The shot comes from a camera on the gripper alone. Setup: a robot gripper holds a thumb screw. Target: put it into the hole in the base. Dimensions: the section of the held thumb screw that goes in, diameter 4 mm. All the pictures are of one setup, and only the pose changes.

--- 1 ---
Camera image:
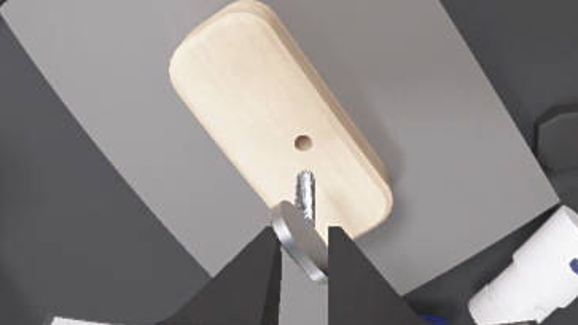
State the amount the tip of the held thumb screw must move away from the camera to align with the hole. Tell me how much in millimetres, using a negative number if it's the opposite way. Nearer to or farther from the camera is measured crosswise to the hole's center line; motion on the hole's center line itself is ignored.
-1
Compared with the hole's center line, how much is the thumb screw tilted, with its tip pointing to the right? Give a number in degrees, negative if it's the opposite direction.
0.2
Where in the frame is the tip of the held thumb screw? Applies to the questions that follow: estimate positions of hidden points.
(305, 177)

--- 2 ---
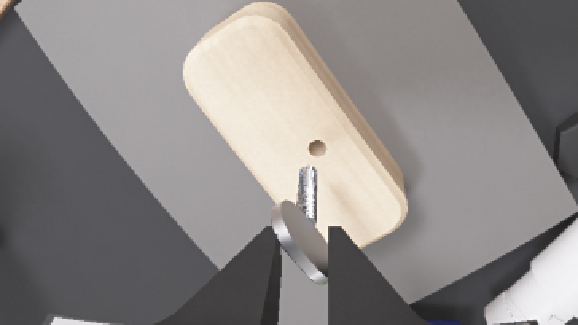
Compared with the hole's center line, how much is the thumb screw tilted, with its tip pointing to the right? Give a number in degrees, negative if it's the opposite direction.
-1.9
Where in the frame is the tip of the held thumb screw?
(308, 172)
